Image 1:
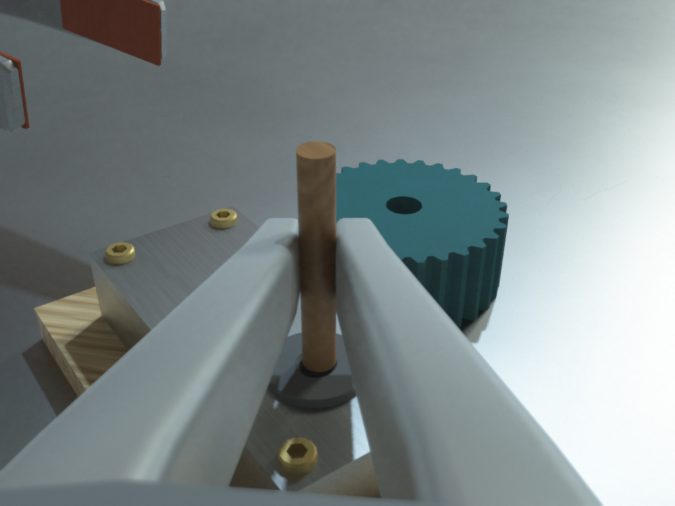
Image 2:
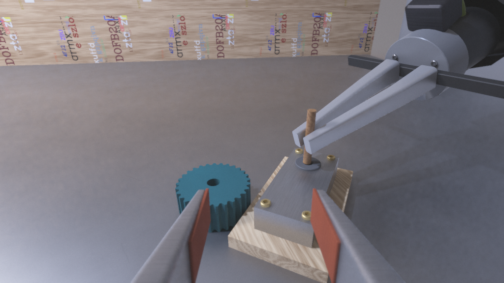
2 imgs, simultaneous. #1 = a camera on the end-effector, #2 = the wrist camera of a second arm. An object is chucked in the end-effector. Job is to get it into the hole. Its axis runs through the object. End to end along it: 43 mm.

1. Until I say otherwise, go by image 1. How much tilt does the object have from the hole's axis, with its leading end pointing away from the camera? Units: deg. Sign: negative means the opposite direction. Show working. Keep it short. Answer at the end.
If it were straight, the object would be seen about 49° from end-on
It's seen about 49° from end-on
Its upper end leans 49 - 49 = 0°
Final answer: 0
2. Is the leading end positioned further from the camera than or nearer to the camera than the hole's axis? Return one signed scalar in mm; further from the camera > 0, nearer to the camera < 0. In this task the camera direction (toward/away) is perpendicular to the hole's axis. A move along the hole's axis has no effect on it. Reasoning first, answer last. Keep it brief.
Image 1: leading end at [319, 360], hole at [315, 363]
Image 2: leading end at [307, 162], hole at [308, 162]
Let g be the gap along the axis, d the offset away from image 1's camera, and s the offset to the right in image 1
s ≈ 0.6 mm
In image 1 it looks 0.5 mm out along the axis: 0.75 g + 0.66 d = 0.5
In image 2 it looks 0.2 mm out along the axis: 0.86 g - 0.36 d + 0.36 s = 0.2
Solving: g = 0.2 mm, d = 0.5 mm
Final answer: 0.5
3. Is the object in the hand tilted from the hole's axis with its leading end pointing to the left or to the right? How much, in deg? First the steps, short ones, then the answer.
Leading end at [319, 360]
30 mm back along its center line: [317, 221]
If it were straight, that would be at [316, 221]
The difference has a component of 0.2 px to the right
At about 6.12 px/mm, that's 0.2 / 6.12 = 0.0 mm
Its upper end leans asin(0.0 / 30) = 0° that way
Final answer: 0°
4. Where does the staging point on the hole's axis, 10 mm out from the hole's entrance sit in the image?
[315, 320]
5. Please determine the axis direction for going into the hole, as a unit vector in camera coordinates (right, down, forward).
[0.00, 0.83, 0.55]
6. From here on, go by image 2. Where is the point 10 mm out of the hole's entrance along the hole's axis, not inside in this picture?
[309, 151]
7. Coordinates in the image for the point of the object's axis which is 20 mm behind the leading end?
[309, 139]
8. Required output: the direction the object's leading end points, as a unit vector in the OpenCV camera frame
[0.01, 0.89, 0.45]
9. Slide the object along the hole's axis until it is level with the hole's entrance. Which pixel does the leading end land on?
[307, 162]
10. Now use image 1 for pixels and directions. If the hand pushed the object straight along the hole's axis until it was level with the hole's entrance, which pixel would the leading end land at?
[319, 361]
